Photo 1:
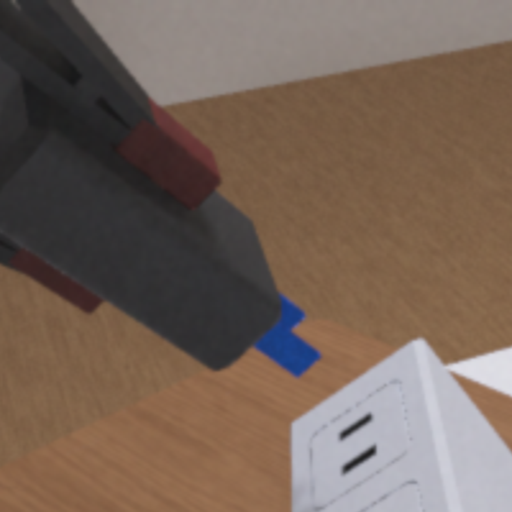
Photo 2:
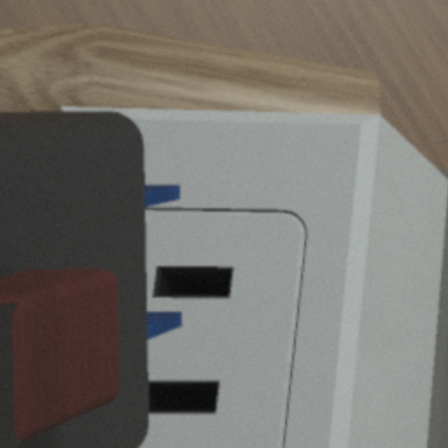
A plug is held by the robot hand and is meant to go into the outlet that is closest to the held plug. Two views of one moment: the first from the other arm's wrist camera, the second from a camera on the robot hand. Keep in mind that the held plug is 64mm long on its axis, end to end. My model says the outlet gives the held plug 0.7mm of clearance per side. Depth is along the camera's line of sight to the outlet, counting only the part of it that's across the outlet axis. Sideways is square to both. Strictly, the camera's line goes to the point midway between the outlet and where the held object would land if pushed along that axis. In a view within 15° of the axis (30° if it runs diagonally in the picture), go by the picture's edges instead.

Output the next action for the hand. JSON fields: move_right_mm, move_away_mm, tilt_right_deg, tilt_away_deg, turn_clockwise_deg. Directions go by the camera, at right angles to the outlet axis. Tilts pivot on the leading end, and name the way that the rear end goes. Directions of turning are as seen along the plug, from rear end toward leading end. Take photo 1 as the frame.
{"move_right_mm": -4.7, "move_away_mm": -5.7, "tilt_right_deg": 11, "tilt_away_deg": 14, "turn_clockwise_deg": 1}

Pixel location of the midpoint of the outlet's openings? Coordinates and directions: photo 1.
[357, 443]

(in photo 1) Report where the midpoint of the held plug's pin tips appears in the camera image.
[302, 345]

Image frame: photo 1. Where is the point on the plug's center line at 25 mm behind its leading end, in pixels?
[200, 269]

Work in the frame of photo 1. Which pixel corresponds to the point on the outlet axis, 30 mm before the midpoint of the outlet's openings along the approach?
[254, 330]

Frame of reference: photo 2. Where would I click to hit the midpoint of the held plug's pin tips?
[151, 255]

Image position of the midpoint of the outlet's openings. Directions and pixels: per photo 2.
[186, 339]

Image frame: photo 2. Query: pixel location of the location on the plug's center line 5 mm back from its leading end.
[124, 262]

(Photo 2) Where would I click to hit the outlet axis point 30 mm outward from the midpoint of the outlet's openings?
[67, 314]

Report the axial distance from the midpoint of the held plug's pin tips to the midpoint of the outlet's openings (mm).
20.0

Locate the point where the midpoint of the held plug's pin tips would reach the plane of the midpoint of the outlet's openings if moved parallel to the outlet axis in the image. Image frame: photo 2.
[219, 278]

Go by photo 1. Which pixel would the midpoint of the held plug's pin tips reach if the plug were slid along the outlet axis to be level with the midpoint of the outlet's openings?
[366, 418]

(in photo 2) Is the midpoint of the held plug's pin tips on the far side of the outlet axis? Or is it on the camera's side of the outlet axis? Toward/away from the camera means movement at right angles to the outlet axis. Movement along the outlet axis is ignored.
Camera's side
